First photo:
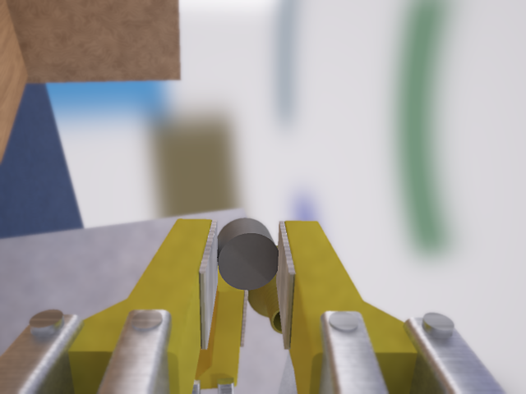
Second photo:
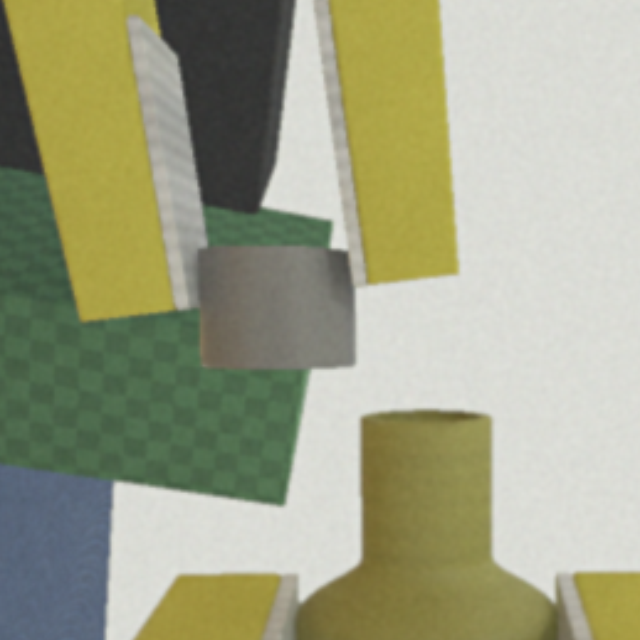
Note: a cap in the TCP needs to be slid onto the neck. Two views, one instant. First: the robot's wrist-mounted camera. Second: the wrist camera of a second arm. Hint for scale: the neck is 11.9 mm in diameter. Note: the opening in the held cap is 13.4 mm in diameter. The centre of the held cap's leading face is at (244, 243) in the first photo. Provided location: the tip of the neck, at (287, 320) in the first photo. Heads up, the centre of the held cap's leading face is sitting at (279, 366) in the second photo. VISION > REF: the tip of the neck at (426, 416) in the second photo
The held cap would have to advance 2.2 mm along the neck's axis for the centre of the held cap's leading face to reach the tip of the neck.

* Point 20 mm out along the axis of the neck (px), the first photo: (301, 362)
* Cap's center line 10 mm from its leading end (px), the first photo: (248, 257)
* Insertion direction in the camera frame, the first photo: [-0.15, -0.31, 0.94]
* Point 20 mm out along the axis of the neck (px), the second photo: (425, 183)
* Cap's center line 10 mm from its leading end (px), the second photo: (278, 277)
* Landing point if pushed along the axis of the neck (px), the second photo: (280, 385)
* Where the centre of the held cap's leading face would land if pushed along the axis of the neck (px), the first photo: (243, 240)
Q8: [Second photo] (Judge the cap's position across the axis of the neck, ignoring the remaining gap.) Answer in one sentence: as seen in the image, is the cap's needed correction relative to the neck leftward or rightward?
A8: Its needed correction is rightward.
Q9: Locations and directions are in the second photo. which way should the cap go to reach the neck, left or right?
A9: right
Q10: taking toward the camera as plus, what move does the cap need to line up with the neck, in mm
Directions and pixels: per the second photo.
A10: +32 mm
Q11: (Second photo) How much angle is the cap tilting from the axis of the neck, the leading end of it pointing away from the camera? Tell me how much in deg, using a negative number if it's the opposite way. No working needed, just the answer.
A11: -2
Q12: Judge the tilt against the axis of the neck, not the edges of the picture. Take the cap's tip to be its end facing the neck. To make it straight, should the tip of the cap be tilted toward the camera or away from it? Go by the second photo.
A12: The tip should be tilted 2° away from the camera.
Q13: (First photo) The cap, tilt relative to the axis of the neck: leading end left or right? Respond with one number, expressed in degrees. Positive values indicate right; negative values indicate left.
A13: -1
